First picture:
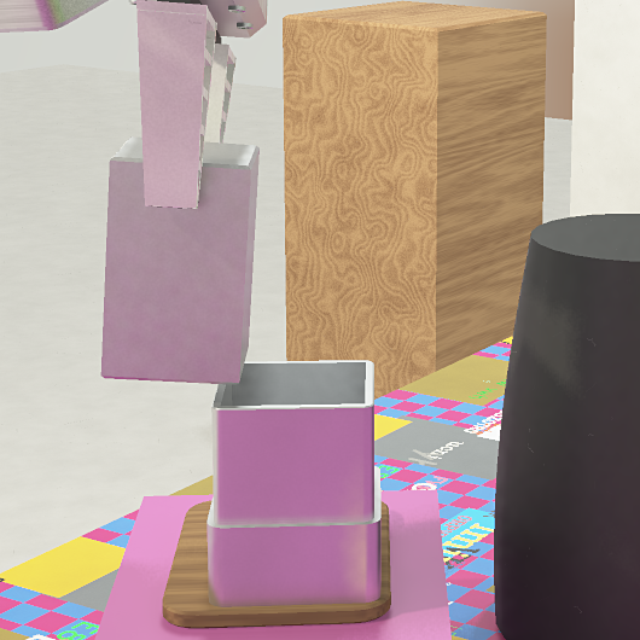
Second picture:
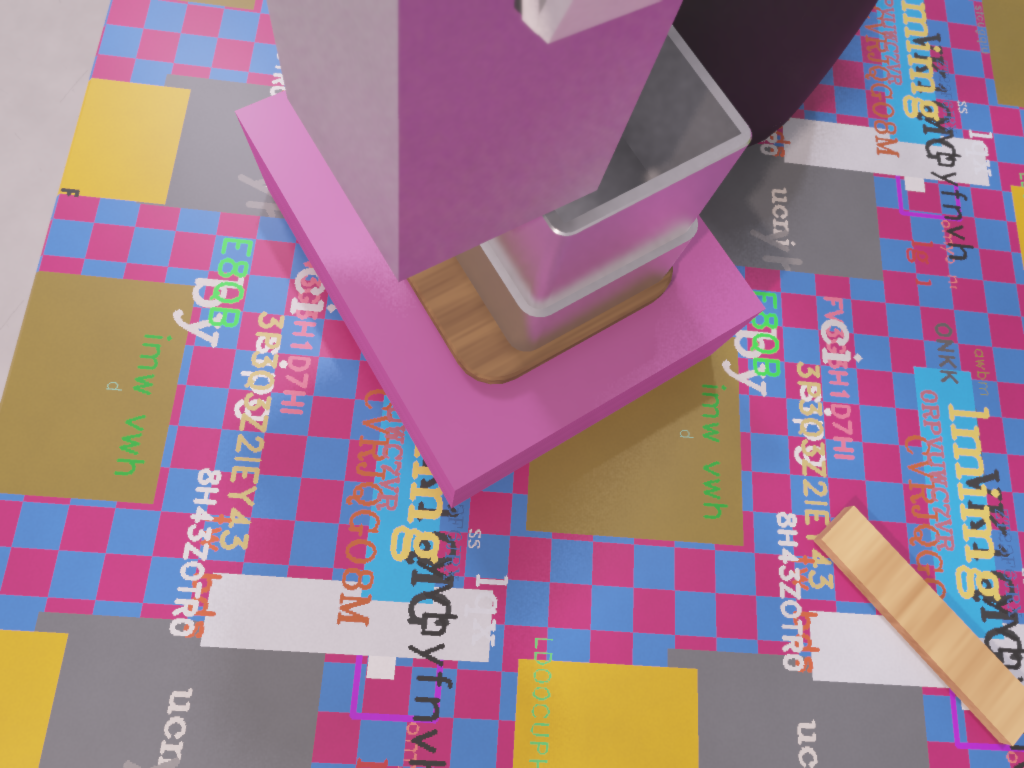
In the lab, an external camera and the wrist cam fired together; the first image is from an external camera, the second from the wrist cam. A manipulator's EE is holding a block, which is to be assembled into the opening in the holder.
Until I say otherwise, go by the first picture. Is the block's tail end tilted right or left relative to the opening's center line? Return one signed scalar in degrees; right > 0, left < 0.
4

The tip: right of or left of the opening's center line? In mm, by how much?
35 mm left

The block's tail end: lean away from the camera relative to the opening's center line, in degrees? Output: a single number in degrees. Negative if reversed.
1
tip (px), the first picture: [177, 363]
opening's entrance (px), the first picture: [296, 383]
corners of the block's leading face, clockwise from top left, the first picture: [122, 344], [244, 350], [235, 384], [104, 378]
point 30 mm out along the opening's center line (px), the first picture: [295, 287]
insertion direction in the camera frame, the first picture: [-0.03, 0.98, 0.21]
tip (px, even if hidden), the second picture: [443, 148]
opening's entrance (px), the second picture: [596, 93]
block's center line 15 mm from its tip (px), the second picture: [449, 86]
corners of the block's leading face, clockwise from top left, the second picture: [296, 104], [480, 37], [587, 191], [401, 277]
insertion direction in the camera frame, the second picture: [-0.10, 0.27, 0.96]
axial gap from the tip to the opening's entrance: 7 mm
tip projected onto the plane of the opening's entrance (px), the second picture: [443, 170]
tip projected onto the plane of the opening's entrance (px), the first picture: [178, 386]

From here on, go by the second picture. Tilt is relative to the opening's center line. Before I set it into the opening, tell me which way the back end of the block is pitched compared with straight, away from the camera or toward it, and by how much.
Away from the camera by 3°

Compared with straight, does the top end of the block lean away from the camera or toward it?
away
